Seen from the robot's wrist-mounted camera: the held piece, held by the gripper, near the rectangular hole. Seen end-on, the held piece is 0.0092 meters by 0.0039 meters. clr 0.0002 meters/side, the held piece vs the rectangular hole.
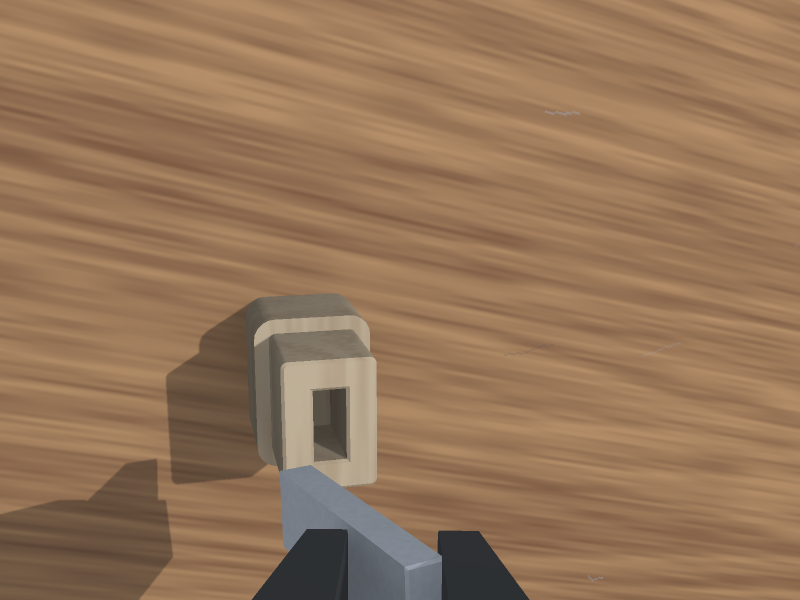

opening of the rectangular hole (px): (330,426)
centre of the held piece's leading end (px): (296,504)
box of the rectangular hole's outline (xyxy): [313, 389, 347, 463]
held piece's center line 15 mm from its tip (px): (350,548)
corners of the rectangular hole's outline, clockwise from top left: (313,392), (346,389), (347,459), (314,463)
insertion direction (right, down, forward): [-0.24, -0.23, 0.94]
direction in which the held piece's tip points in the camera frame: [-0.47, -0.12, 0.87]
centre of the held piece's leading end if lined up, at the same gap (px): (342,451)
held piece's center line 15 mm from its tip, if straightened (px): (315,568)
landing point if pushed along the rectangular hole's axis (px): (287,475)

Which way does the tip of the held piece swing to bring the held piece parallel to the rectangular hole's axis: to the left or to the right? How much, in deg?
15° right

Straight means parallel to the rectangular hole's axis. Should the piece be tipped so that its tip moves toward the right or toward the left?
Its tip should move toward the right.

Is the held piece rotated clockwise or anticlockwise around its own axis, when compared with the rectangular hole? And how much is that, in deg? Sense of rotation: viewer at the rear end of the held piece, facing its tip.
0°

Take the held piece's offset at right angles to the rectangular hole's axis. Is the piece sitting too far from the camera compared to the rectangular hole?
Yes
